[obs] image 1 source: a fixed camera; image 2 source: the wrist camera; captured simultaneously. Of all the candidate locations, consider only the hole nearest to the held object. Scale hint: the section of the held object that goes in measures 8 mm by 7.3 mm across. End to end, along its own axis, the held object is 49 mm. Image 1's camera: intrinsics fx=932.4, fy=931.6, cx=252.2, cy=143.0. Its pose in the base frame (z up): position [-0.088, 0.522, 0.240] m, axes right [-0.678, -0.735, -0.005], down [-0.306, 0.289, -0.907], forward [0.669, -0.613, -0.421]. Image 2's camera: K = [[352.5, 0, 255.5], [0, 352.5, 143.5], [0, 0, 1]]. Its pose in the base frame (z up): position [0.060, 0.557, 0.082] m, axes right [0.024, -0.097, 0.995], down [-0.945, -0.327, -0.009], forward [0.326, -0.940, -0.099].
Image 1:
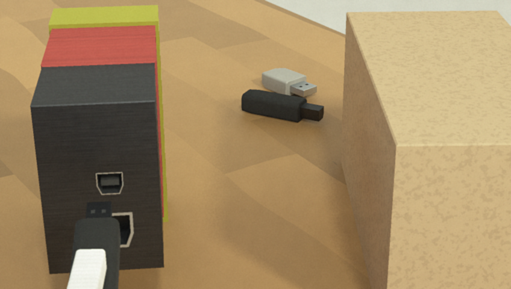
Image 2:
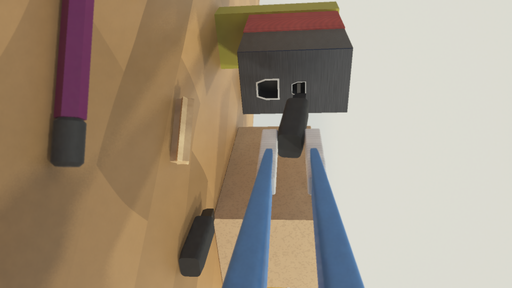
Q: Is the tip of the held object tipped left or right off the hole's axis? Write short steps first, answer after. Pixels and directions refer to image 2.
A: Tip at (299, 99)
30 mm back along its center line: (293, 125)
If it were straight, that would be at (301, 126)
The difference has a component of 7.3 px left
At about 2.0 px/mm, that's 7.3 / 2.0 = 3.6 mm
Its back end leans asin(3.6 / 30) = 7° that way, so its tip points right
=> right
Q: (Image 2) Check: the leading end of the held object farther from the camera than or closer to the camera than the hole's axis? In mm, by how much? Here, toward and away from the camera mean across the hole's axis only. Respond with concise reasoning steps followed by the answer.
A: Image 2: tip at (299, 99), hole at (298, 88)
Image 1: tip at (100, 210), hole at (109, 183)
Let g be the gap along the axis, d the offset away from image 2's camera, and s the offset to the right in image 2
s ≈ 0.2 mm
In image 2 it looks 6.0 mm out along the axis: 0.43 g + 0.9 d = 6.0
In image 1 it looks 9.2 mm out along the axis: 0.46 g - 0.17 d - 0.87 s = 9.2
Solving: g = 19.4 mm, d = -2.6 mm
=> 2.6 mm closer
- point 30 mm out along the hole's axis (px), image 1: (106, 225)
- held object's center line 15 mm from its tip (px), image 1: (97, 237)
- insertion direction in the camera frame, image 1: [-0.10, -0.42, 0.90]
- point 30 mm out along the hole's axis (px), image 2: (300, 112)
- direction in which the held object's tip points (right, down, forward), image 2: [0.20, -0.55, 0.81]
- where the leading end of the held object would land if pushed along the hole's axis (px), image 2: (298, 85)
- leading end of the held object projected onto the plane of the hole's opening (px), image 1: (102, 183)
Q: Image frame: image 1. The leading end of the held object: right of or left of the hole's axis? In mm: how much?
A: 2.5 mm left
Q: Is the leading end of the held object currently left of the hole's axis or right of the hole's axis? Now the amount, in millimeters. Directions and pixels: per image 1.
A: 2.5 mm left
